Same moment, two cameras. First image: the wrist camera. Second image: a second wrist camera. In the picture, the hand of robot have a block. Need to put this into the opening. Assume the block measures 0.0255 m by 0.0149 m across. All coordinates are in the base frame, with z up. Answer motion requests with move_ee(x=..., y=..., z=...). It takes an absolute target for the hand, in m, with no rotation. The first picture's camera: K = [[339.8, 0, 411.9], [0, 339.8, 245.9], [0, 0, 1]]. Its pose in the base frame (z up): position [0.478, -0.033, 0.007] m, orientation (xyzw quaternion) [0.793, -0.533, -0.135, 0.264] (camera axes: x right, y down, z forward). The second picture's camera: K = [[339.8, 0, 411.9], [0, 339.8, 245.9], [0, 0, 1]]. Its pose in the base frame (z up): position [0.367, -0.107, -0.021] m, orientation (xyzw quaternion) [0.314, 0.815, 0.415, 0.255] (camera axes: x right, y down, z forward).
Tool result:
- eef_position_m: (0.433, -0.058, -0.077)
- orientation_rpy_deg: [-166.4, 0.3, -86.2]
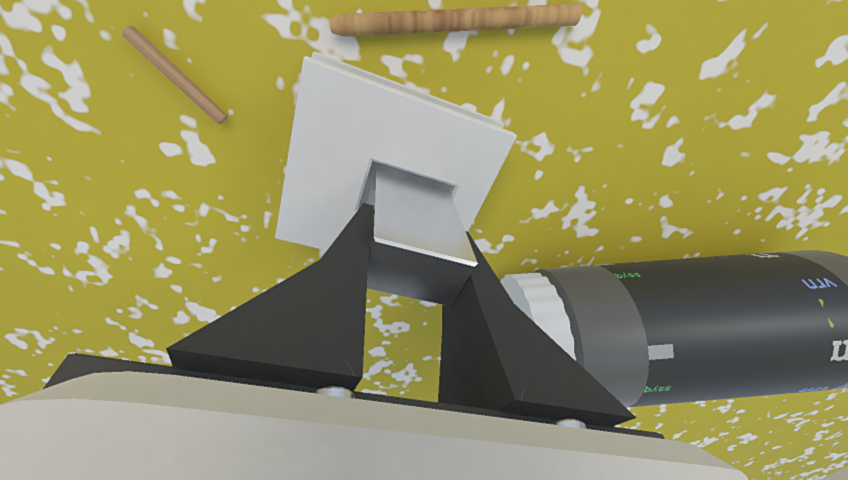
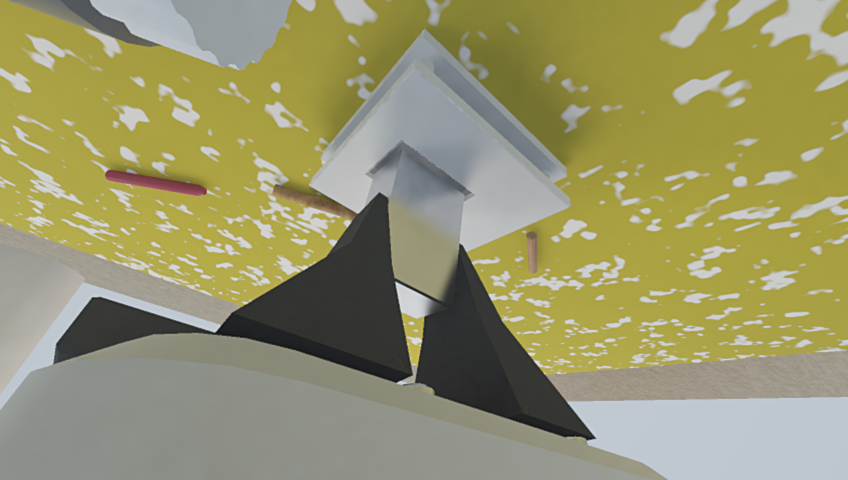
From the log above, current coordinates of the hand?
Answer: (0.433, -0.058, -0.077)
